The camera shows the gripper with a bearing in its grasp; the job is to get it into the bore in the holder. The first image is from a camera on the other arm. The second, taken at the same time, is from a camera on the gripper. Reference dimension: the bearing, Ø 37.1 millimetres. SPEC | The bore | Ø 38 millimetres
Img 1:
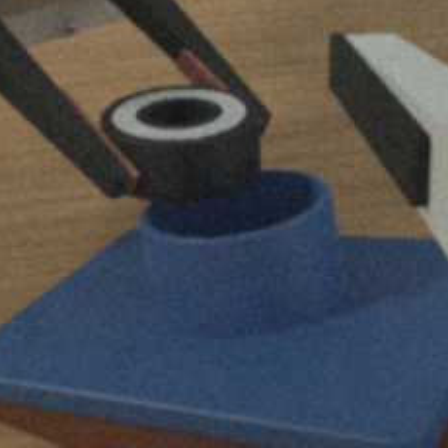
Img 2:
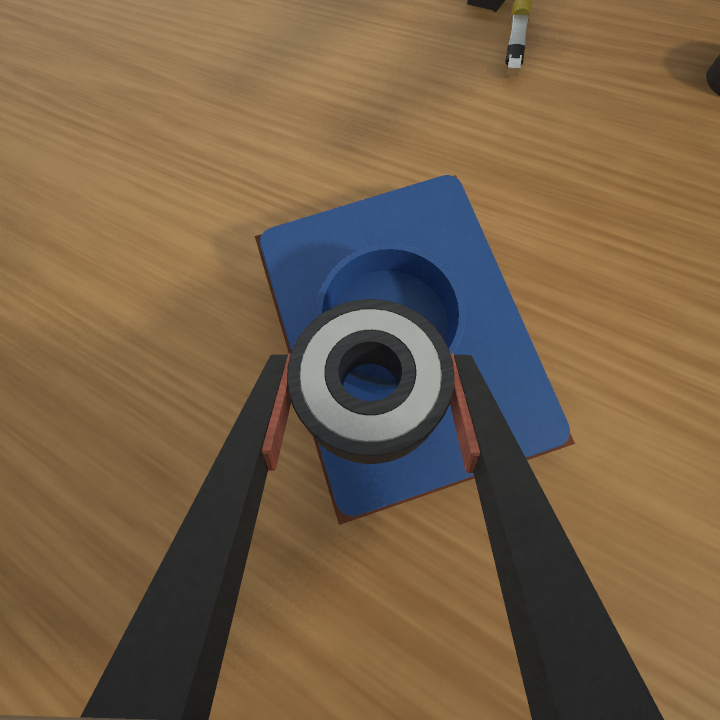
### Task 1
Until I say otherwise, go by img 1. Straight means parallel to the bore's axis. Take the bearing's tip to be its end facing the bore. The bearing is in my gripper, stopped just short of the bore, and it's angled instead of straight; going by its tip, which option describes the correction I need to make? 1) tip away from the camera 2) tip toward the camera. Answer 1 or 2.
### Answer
2
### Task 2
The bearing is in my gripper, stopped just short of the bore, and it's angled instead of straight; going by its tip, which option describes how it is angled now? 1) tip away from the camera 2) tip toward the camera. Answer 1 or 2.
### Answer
1
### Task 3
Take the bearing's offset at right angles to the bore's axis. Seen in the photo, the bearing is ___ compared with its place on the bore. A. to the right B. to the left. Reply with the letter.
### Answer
B
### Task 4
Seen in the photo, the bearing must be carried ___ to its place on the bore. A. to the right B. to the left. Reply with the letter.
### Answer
A
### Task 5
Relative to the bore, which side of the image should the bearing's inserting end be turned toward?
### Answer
Right
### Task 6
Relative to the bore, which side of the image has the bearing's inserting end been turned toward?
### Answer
Left
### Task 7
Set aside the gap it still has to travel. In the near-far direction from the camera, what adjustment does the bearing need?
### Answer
Move it nearer the camera.
